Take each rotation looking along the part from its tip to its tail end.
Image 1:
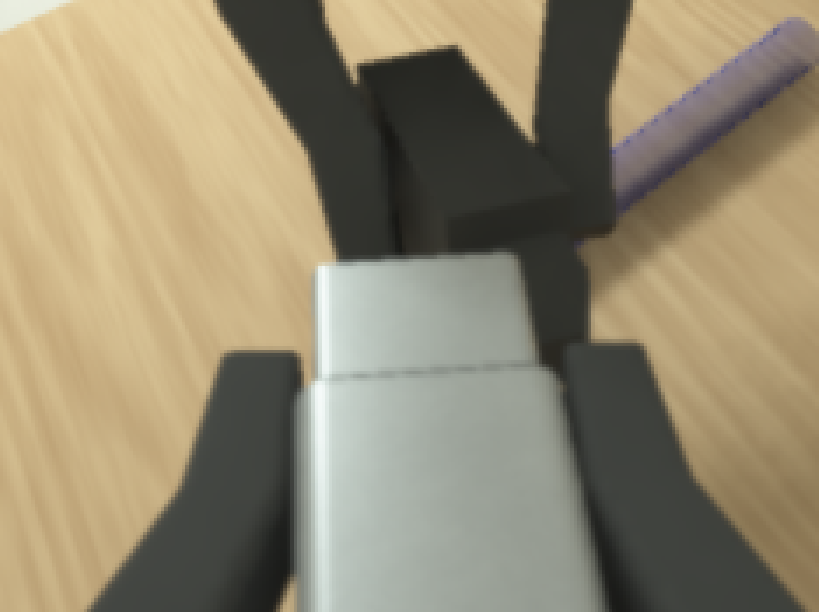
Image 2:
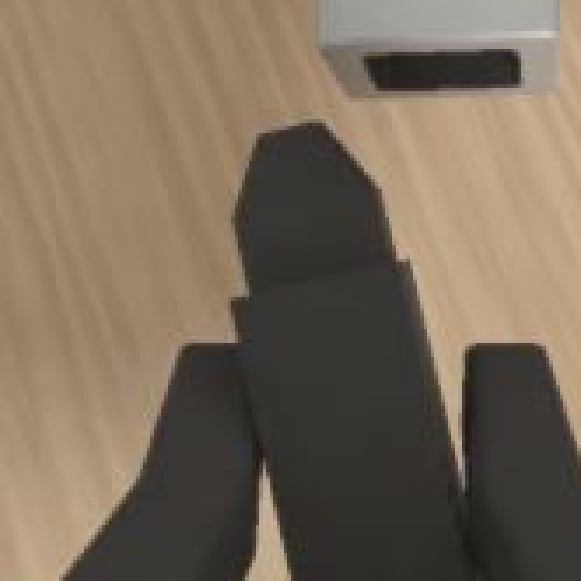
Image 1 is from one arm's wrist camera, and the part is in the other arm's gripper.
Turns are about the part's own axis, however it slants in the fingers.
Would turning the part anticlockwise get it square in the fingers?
Yes
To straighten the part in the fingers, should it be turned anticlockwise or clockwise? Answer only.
Anticlockwise
